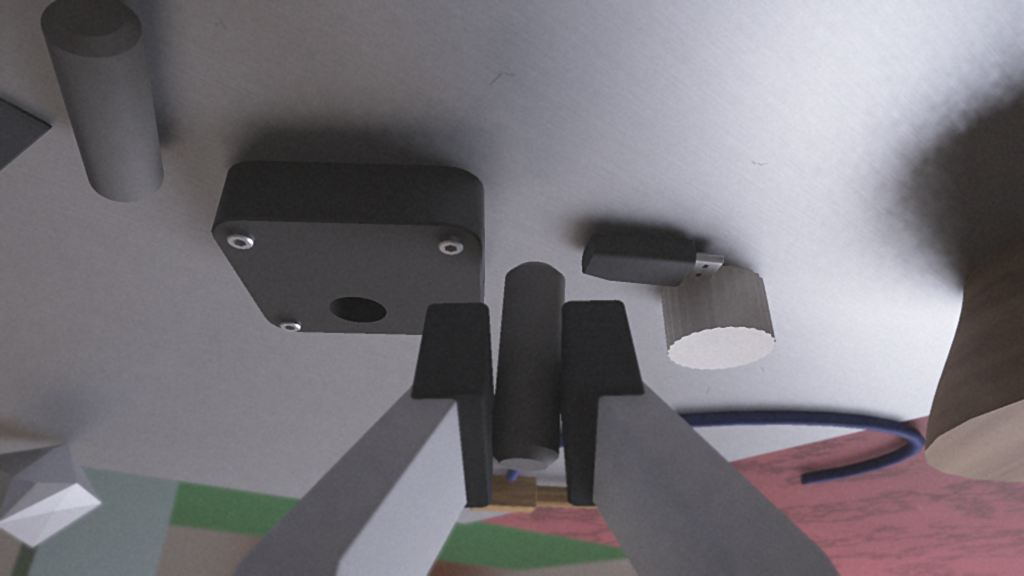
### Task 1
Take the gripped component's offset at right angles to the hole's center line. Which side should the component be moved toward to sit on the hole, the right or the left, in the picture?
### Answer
left
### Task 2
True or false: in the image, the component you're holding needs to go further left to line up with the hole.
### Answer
True
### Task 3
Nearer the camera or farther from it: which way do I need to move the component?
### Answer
Farther from it.
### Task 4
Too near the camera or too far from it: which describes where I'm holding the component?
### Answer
Too near the camera.
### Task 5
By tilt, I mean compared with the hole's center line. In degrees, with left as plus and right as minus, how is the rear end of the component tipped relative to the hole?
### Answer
+3°
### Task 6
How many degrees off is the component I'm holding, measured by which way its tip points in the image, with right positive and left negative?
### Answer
3°
